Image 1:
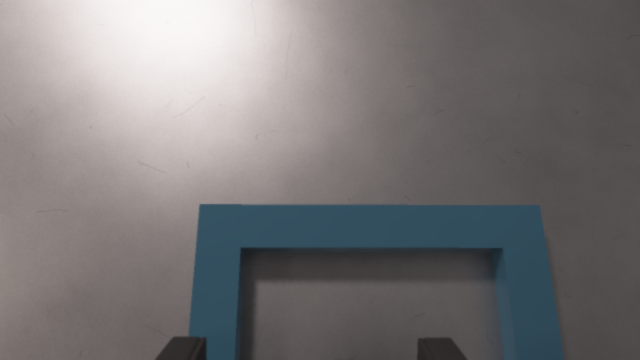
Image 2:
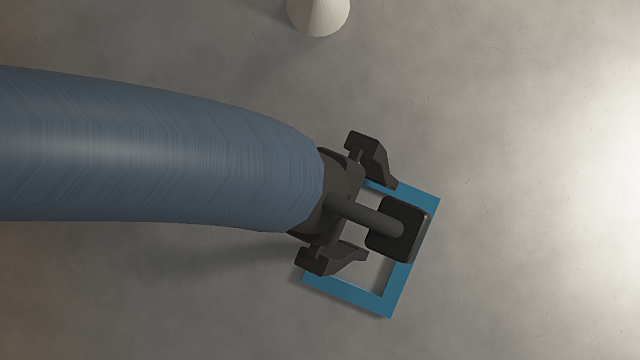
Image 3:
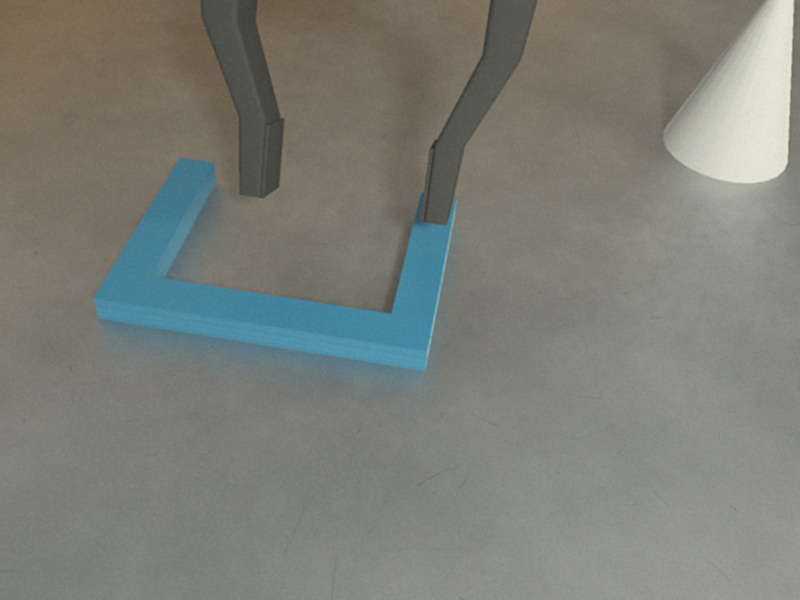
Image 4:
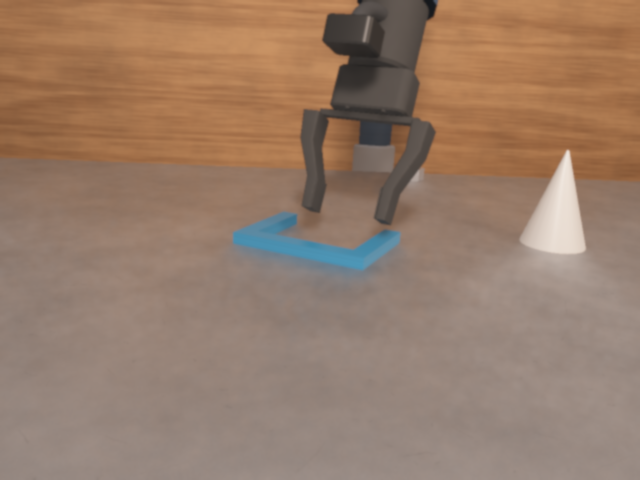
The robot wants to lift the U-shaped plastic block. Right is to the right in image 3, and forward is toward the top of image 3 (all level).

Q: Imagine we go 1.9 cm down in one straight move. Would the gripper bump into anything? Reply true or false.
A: true
